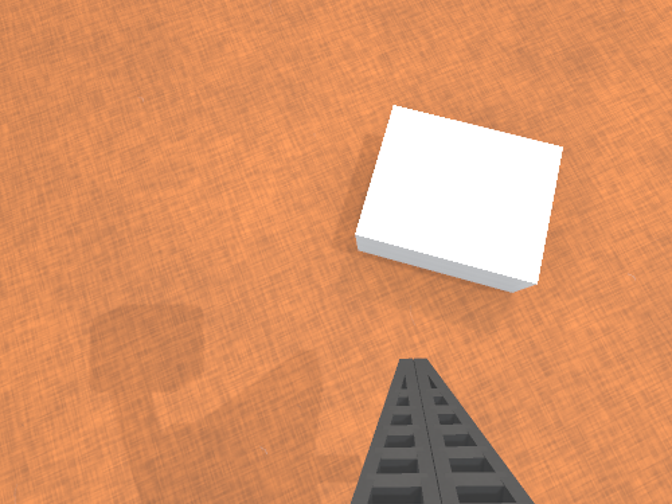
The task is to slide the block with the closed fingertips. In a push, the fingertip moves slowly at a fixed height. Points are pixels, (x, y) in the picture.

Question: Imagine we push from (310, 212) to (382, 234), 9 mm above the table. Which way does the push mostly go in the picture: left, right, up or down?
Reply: right

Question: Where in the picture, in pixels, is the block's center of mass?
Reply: (454, 201)

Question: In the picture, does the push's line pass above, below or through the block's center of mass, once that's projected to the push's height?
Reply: Below it

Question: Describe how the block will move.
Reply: It slides, and turns counterclockwise by about 15° (seen from above).
